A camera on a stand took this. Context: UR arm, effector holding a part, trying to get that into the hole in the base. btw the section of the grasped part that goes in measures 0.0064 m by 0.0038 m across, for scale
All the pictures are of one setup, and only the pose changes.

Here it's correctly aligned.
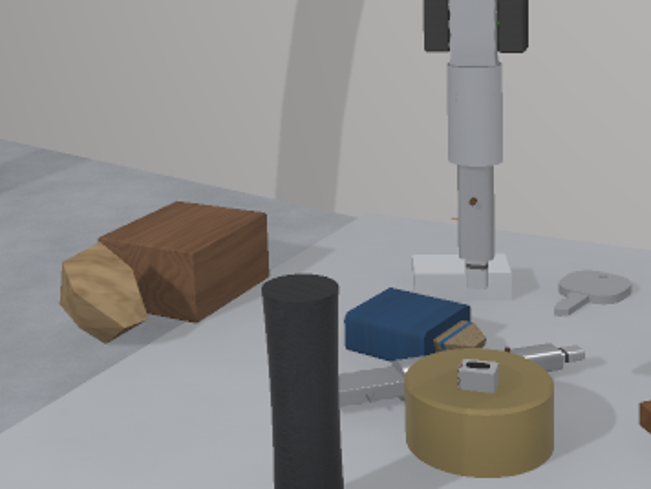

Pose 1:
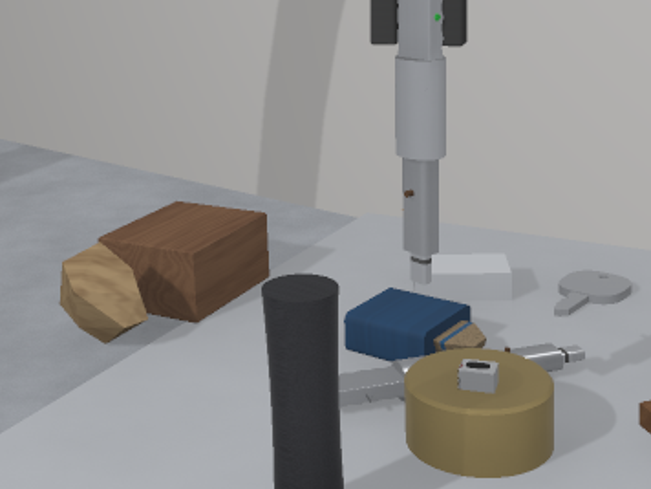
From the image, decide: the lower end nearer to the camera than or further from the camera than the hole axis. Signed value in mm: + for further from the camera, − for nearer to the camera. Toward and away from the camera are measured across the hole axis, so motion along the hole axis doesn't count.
-3.1

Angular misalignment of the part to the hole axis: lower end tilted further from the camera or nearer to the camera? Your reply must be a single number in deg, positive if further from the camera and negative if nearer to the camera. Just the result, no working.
-1
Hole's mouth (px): (478, 365)
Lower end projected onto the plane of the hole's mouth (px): (423, 368)
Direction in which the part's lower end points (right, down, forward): [0.03, 0.98, 0.18]

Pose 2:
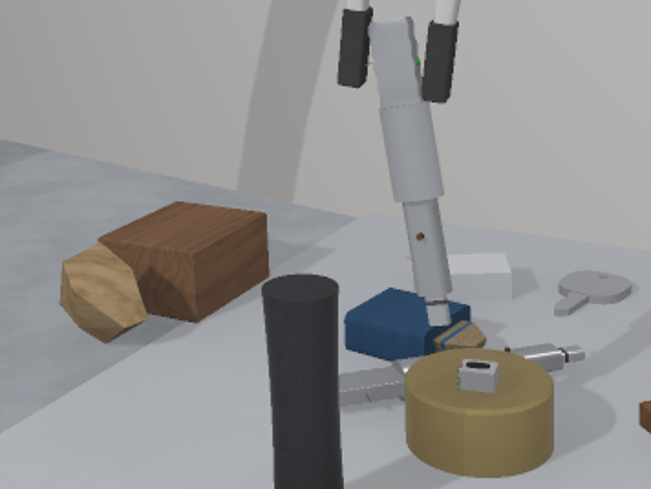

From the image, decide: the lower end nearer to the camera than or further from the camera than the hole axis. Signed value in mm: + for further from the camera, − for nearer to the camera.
+1.9

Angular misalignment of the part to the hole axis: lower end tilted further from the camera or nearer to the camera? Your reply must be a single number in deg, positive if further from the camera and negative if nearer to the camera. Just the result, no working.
-9
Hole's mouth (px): (478, 365)
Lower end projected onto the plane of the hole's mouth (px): (441, 361)
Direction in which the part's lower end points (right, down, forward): [0.17, 0.99, 0.01]

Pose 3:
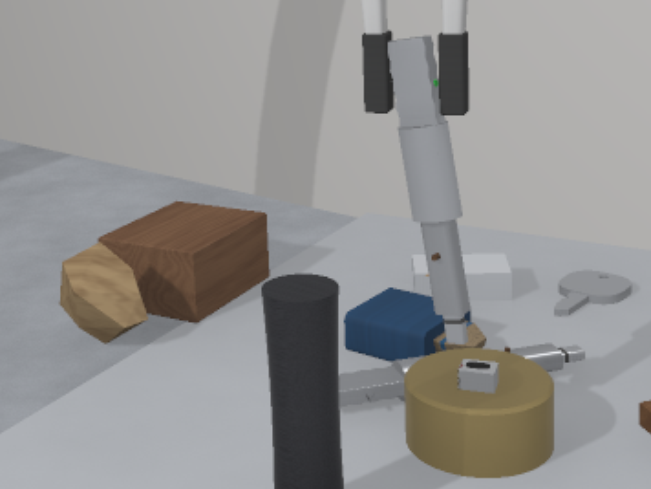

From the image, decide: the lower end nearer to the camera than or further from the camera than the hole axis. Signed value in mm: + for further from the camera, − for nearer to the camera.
+2.8

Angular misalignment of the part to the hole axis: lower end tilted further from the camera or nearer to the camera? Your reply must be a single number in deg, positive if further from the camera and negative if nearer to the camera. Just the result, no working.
-5
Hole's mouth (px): (478, 365)
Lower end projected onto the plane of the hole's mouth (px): (458, 361)
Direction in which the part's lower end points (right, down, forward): [0.17, 0.98, 0.07]
